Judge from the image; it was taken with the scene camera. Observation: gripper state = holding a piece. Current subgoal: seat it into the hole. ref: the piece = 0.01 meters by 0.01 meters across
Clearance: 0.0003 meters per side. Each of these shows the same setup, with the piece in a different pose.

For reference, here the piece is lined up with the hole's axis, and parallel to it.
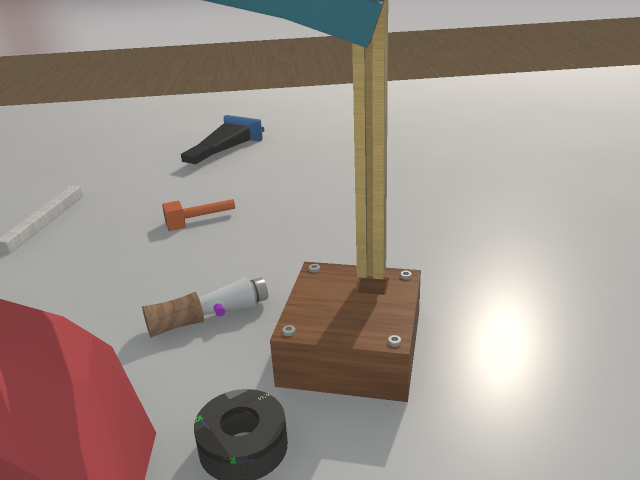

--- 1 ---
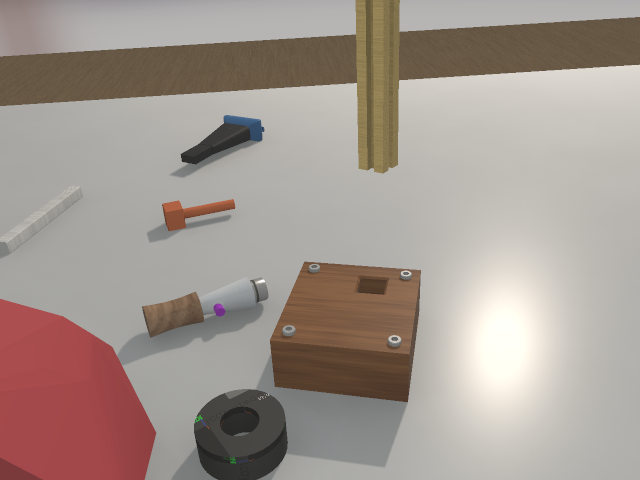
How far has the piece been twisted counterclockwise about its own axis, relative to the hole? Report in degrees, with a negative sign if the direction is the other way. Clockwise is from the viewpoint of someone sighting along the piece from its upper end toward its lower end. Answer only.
-24
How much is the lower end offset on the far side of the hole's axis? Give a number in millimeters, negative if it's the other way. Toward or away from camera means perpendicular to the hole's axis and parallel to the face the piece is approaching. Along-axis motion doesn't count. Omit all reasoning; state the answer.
-0.4
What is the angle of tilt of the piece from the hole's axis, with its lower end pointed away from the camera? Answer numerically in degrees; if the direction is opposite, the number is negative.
-3
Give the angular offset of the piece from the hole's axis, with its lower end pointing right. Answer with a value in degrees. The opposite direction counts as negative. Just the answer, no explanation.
0

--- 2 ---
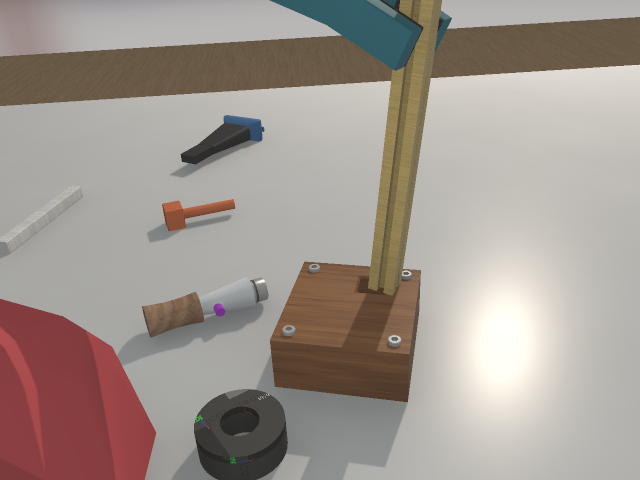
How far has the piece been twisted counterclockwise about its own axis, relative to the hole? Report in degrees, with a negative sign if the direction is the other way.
-13
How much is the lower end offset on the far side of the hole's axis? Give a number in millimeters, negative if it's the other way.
-1.2
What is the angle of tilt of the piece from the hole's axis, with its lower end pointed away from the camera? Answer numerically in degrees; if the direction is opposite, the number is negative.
+3
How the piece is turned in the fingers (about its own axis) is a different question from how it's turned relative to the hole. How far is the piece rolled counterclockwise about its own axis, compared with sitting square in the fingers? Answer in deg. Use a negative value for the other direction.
+12
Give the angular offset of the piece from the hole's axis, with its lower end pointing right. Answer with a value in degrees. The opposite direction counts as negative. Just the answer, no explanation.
-6

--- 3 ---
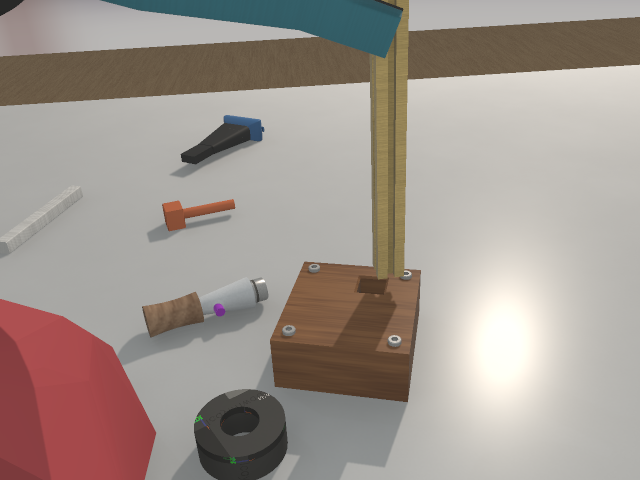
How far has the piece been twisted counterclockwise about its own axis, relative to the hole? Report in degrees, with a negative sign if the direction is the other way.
+19
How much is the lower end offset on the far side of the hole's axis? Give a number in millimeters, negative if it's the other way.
-0.9
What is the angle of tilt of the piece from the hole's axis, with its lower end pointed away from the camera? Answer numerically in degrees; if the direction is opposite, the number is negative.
+3
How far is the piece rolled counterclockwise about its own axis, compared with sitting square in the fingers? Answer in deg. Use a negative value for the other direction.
+20
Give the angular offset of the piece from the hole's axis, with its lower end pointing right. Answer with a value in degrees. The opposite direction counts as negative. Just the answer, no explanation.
0

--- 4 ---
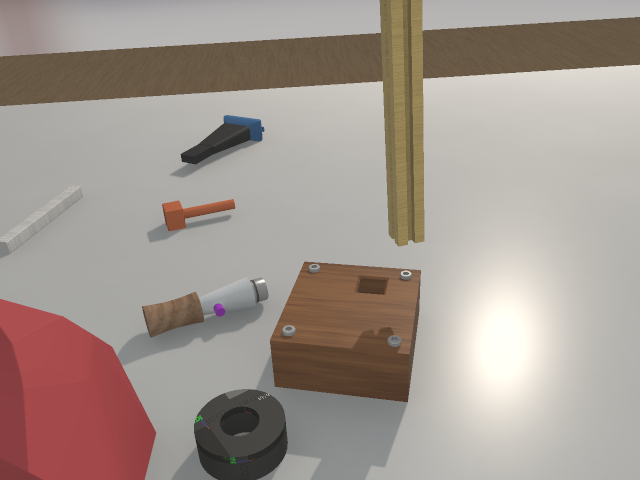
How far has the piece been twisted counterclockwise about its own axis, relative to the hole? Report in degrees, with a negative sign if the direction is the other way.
+27
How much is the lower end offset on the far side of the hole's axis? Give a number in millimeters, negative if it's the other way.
-3.1
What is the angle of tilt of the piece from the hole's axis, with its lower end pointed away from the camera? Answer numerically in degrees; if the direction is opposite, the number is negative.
-1
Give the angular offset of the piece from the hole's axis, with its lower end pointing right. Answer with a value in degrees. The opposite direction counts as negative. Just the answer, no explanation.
+2

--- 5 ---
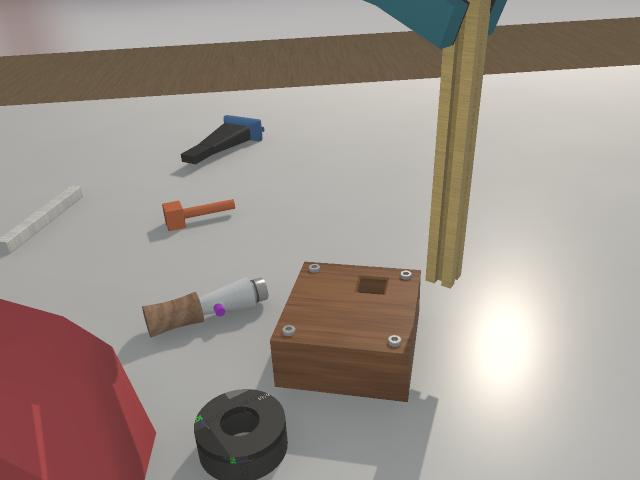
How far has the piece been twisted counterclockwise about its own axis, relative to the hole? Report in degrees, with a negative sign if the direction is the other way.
-21
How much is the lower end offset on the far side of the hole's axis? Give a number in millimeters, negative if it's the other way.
-3.8
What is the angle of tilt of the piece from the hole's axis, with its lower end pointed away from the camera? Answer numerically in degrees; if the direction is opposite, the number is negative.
+2
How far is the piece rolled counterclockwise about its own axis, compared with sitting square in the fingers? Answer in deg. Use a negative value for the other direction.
+17
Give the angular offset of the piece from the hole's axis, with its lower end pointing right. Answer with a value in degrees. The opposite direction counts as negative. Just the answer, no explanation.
-1

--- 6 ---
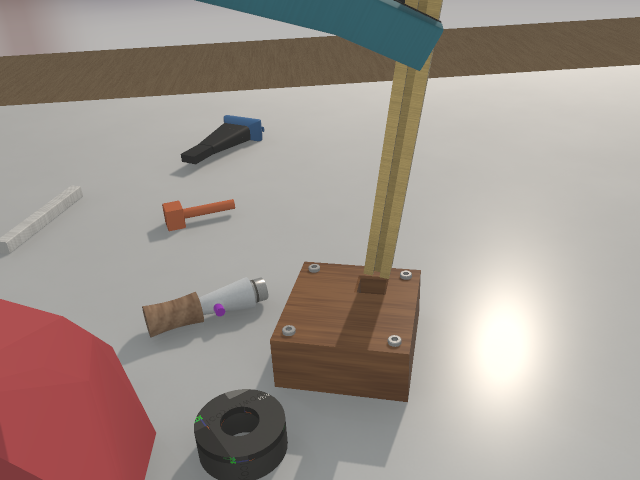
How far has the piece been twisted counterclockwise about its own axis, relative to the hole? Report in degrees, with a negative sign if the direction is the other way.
-2
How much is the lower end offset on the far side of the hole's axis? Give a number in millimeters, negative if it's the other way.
+2.7
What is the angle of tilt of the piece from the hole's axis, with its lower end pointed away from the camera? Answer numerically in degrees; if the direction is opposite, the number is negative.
+10
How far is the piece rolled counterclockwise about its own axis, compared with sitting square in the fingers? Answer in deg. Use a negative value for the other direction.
-11
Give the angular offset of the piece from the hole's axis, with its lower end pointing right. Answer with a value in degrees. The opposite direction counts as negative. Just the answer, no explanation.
-7

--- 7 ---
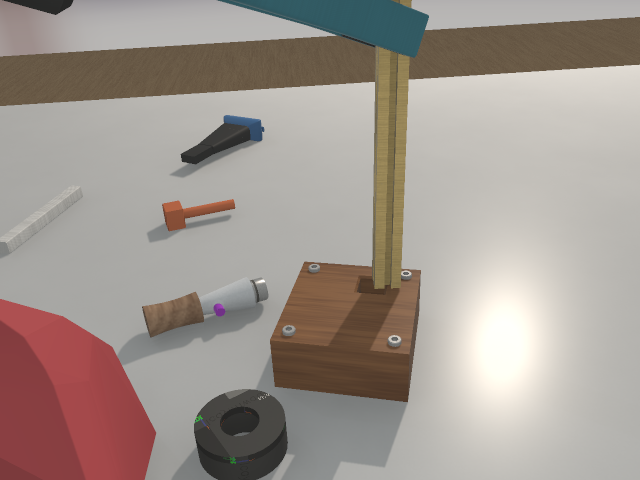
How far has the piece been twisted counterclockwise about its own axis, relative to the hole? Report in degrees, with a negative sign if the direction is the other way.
+14
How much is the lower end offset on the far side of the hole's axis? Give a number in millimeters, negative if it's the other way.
+1.1
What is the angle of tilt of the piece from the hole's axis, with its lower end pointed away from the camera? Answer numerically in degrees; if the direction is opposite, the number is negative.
-4
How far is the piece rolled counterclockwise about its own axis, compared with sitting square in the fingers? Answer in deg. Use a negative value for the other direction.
-24
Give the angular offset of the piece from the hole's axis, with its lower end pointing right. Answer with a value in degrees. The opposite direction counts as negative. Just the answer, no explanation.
-1
